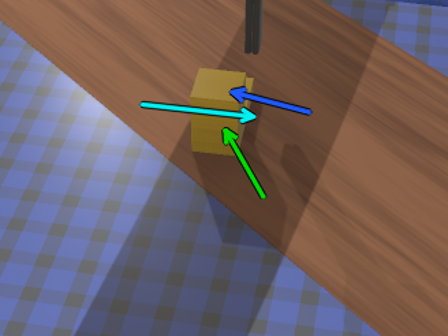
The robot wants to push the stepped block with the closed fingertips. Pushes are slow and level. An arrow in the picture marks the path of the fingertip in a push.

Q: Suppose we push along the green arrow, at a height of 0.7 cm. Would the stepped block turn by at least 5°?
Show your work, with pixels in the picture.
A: The push goes from [263, 196] to [225, 130].
In the picture, it goes mostly up.
The center of mass is at [220, 109]. Projected to the push's height, it's at [220, 122].
The push's line passes through the center of mass.
Pushing up, through the center of mass, slides it with almost no turn.
Answer: No
